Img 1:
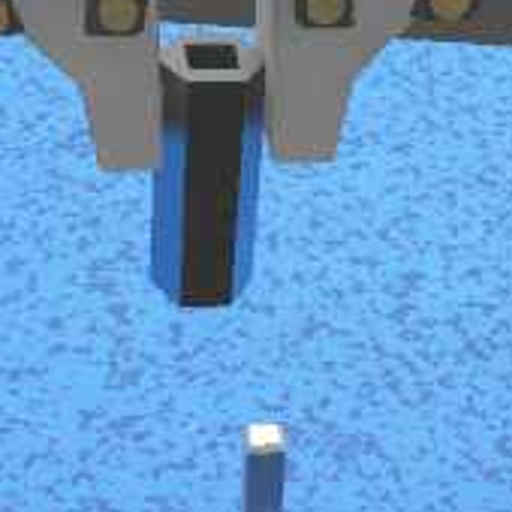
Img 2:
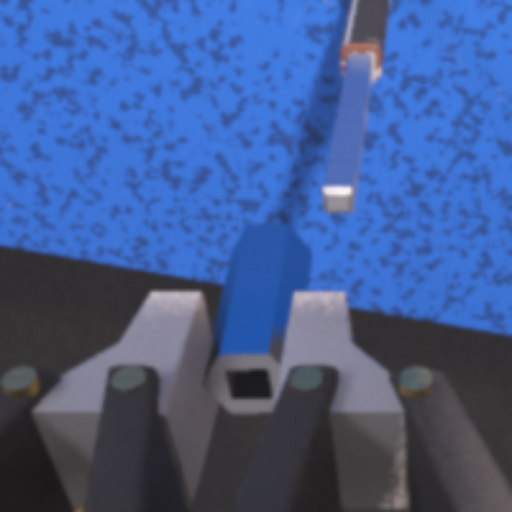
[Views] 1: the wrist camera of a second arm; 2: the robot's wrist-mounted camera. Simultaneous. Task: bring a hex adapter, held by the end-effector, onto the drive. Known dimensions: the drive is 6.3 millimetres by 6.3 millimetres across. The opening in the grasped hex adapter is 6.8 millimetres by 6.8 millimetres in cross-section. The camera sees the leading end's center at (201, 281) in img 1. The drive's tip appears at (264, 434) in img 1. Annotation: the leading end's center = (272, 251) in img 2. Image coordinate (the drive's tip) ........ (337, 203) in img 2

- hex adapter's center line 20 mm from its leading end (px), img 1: (207, 158)
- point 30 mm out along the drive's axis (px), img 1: (270, 270)
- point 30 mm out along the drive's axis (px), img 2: (322, 292)
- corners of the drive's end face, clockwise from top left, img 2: (324, 192), (349, 192), (351, 213), (326, 213)
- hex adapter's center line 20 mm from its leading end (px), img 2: (260, 323)
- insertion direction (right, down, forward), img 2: [0.00, -0.64, 0.77]
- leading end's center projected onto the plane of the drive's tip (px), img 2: (289, 180)
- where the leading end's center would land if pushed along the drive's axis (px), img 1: (201, 415)
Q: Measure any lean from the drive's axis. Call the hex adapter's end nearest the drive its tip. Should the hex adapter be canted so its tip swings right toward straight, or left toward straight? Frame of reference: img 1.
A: Right
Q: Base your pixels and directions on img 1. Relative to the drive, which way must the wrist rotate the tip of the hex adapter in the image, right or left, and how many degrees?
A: Right, 2.4 degrees
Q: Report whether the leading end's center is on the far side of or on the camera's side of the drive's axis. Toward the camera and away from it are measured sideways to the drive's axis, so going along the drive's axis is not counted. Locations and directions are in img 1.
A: far side
